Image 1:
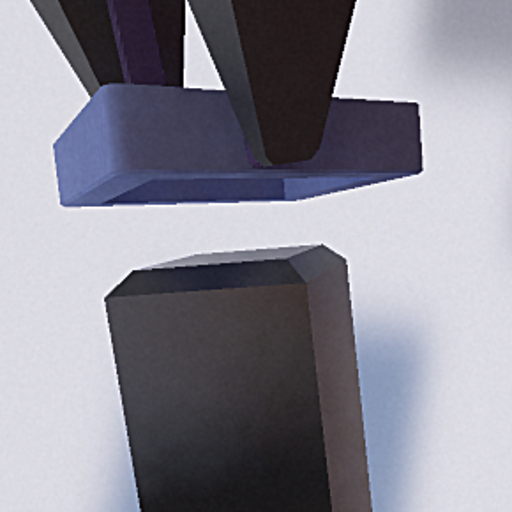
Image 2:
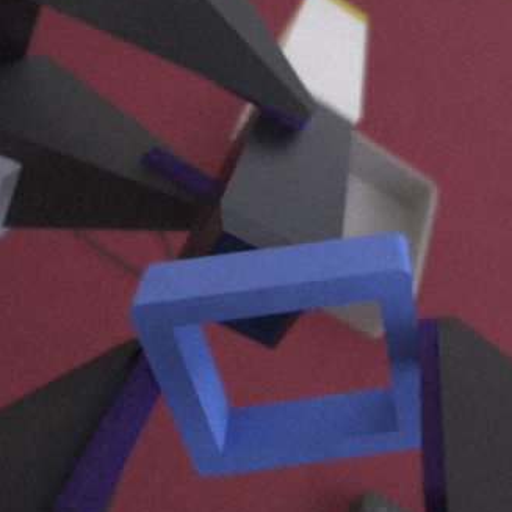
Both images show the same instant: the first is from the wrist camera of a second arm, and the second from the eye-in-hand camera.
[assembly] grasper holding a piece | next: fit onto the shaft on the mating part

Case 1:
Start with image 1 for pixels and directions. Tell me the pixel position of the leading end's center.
(233, 191)
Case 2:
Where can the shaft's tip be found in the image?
(236, 255)
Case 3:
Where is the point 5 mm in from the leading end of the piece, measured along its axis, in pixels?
(228, 143)
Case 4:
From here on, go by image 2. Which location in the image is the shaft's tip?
(245, 291)
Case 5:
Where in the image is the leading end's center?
(297, 339)
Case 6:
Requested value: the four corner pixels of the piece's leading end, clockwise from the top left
(142, 263), (404, 228), (423, 400), (208, 430)
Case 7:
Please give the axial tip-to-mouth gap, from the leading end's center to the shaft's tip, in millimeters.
6
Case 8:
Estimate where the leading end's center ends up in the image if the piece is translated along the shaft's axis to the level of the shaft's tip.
(302, 305)
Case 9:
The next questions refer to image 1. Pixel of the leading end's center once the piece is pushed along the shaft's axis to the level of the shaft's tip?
(240, 250)
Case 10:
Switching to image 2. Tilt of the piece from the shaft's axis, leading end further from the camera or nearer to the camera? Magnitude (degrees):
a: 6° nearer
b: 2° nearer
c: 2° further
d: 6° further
b
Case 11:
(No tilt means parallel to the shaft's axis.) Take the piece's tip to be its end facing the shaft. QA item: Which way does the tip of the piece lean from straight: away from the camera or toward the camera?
The tip leans 2° toward the camera.
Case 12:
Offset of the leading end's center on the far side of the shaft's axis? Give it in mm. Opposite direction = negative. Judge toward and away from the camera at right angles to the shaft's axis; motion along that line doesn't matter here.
1
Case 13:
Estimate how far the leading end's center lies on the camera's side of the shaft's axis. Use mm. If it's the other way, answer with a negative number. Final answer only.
-1
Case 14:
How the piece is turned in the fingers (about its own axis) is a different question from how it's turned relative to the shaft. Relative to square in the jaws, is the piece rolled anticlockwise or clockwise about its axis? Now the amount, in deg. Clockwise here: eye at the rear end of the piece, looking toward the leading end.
0°
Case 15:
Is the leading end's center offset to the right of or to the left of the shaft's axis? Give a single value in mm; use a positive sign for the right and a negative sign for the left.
8
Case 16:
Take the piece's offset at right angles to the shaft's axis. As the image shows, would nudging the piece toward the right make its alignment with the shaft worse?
Yes
